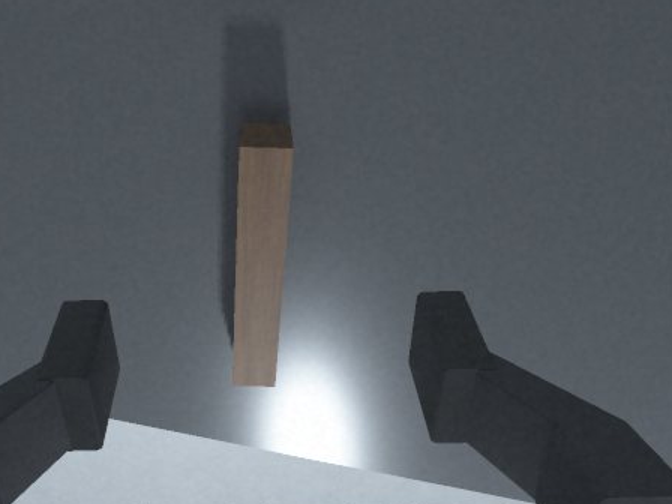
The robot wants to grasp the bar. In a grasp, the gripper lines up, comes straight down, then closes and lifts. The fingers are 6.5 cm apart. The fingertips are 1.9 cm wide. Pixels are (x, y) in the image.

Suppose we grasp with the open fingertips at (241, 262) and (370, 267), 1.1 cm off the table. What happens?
A finger hits the bar on the way in.
